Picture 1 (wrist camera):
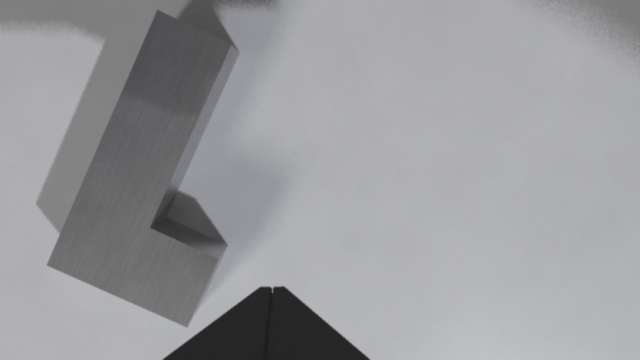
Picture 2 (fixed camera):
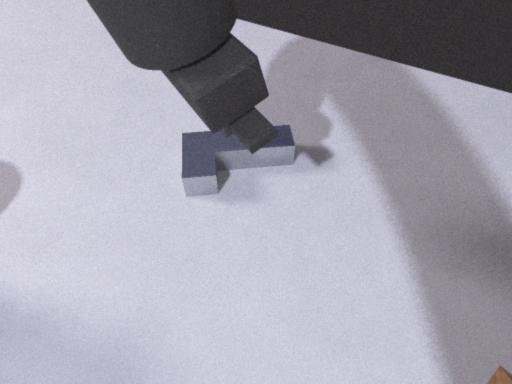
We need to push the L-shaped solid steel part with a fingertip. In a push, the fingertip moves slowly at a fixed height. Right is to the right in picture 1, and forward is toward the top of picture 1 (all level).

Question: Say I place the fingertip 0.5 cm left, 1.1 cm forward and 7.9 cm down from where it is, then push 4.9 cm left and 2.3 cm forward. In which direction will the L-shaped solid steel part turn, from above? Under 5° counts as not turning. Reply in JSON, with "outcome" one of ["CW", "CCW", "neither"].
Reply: {"outcome": "CCW"}
